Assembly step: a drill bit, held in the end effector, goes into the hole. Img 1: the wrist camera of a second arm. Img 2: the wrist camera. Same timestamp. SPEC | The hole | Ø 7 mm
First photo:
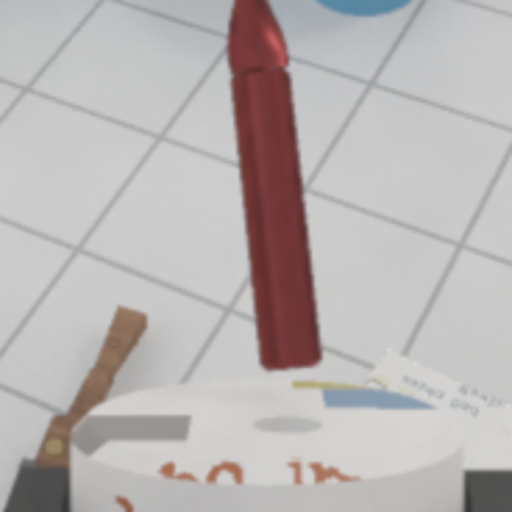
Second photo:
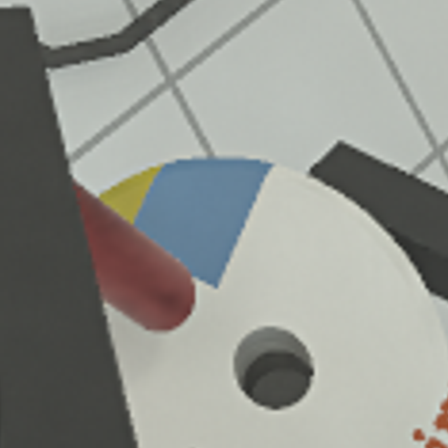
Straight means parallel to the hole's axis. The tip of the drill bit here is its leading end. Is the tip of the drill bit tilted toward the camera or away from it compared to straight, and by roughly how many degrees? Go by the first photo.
Toward the camera, 10°
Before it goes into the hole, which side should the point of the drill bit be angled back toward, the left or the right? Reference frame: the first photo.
It should be angled back toward the left.
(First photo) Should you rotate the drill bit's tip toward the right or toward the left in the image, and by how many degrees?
Toward the left, 6°
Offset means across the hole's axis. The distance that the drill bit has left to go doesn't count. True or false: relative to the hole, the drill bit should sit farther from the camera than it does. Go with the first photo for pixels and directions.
False
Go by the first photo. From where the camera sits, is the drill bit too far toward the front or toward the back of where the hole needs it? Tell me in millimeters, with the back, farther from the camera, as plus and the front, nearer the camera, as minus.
+10.7 mm
